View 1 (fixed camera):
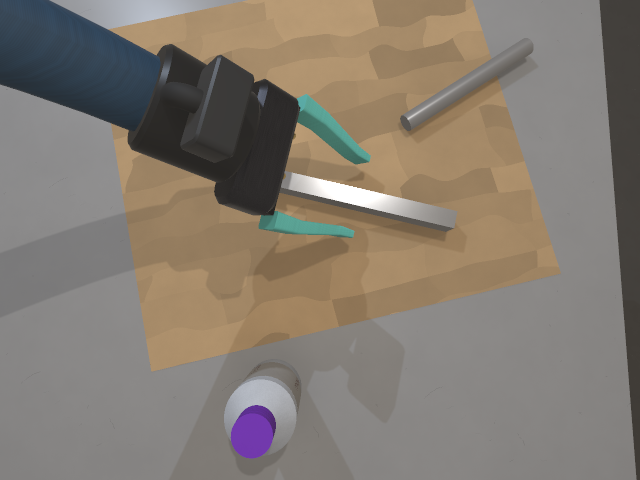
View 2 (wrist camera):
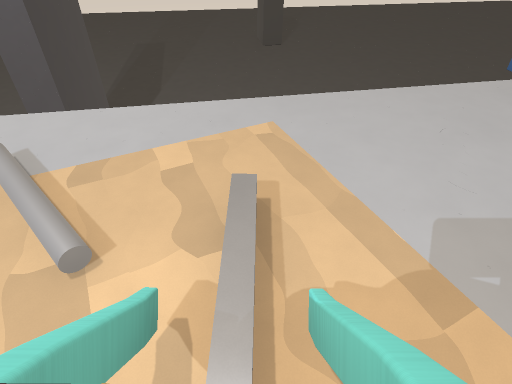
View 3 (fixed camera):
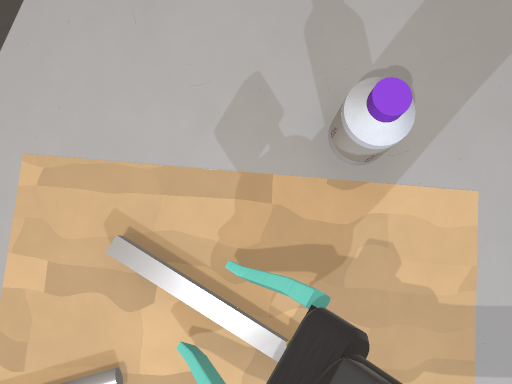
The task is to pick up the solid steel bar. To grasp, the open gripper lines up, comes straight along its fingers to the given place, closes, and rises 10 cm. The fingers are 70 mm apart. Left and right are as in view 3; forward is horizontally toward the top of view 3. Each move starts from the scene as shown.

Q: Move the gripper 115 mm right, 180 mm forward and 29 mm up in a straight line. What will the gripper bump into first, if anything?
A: The solid steel bar

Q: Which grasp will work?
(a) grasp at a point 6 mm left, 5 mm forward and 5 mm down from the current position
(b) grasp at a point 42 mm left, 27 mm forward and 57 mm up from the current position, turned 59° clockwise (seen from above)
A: (a)

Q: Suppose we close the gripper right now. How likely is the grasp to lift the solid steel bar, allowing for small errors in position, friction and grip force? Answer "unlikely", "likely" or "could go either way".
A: likely

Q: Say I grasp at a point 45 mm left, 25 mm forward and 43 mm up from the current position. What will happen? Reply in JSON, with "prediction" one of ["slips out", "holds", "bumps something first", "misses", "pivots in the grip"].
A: {"prediction": "misses"}

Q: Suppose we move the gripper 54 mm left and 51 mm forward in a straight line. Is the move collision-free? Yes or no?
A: Yes

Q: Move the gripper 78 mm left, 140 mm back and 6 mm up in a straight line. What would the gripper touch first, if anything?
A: The solid steel bar

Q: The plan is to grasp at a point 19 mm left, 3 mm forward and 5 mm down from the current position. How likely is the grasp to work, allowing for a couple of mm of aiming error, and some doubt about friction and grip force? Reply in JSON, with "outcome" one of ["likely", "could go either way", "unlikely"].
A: {"outcome": "likely"}

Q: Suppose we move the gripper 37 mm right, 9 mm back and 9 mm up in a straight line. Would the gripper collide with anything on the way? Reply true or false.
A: false
